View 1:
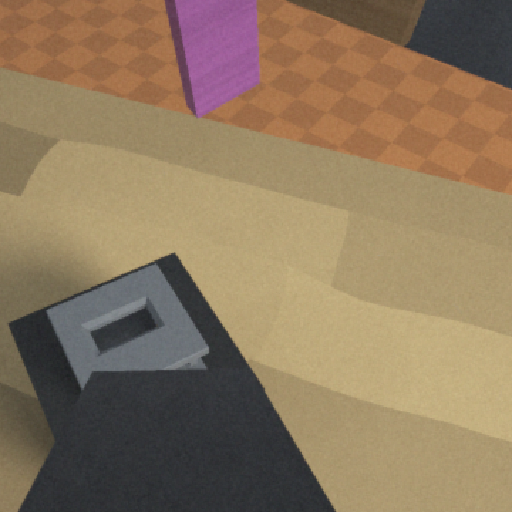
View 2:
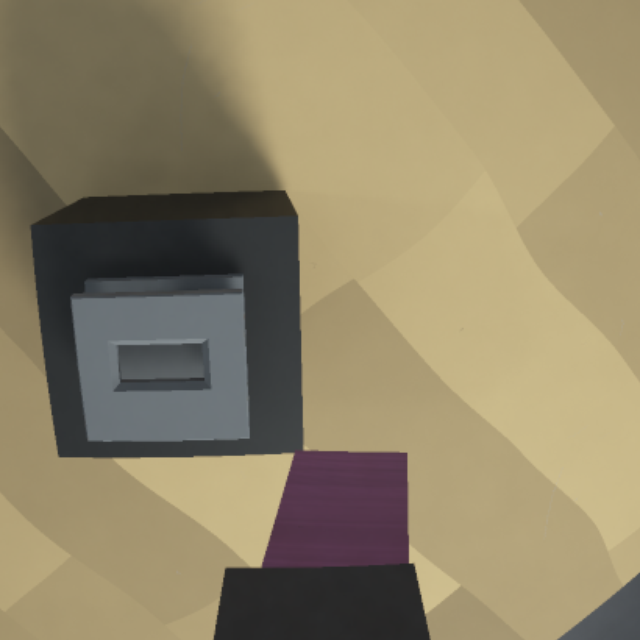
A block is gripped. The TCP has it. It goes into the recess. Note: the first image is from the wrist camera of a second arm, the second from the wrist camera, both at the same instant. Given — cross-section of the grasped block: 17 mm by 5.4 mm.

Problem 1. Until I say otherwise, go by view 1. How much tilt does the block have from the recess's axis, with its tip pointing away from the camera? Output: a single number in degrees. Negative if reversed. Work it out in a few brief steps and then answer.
If it were straight, the block would be seen about 54° from end-on
It's seen about 48° from end-on
Its back end leans 54 - 48 = 6° towards the camera, so its tip points away from the camera
=> 6
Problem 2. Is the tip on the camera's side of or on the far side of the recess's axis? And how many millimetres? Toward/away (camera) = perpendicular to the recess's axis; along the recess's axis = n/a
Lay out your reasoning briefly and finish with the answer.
View 1: tip at [223, 96], recess at [122, 325]
View 2: tip at [351, 465], recess at [159, 365]
Let g be the gap along the axis, d the offset away from view 1's camera, and s the offset to the right in view 1
s ≈ 31.4 mm
In view 1 it looks 48.3 mm out along the axis: 0.5 g + 0.85 d - 0.16 s = 48.3
In view 2 it looks 5.6 mm out along the axis: 0.37 g - 0.93 d + 0.04 s = 5.6
Solving: g = 68.4 mm, d = 22.5 mm
=> far side, 22.5 mm
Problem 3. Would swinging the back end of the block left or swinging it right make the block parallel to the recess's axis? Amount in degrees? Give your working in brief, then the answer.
Tip at [223, 96]
20 mm back along its center line: [213, 17]
If it were straight, that would be at [229, 8]
The difference has a component of 17.4 px left
At about 4.93 px/mm, that's 17.4 / 4.93 = 3.5 mm
Its back end leans asin(3.5 / 20) = 10° that way, so its tip points right
=> right, 10°
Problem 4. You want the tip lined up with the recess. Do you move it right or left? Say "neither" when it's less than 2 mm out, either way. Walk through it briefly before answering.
Tip at [223, 96], recess at [122, 325]
Gap along the axis ≈ 68.2 mm
Pushed straight in, it lands at [210, 266]
Its miss has a component of 90.5 px right
Scale that way ≈ 2.88 px/mm
Offset = 90.5 / 2.88 = 31.4 mm
=> left
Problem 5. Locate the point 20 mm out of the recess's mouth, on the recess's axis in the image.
[115, 292]
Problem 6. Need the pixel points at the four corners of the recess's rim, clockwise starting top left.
[87, 326], [145, 301], [158, 323], [99, 350]
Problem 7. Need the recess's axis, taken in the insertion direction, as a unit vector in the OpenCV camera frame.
[0.02, 0.49, 0.87]
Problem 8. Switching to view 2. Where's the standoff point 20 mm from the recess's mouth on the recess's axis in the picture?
[149, 396]
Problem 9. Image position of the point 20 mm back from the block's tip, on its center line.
[341, 539]
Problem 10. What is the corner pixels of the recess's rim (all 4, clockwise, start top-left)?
[115, 347], [201, 345], [203, 383], [118, 385]
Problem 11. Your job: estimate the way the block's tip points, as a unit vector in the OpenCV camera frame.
[0.11, -0.19, 0.98]
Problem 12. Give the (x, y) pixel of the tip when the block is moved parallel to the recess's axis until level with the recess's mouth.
[311, 332]
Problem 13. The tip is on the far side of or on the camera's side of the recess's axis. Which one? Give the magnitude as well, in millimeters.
camera's side, 10.6 mm
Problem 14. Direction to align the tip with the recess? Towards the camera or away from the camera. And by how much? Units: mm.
away, 10.6 mm
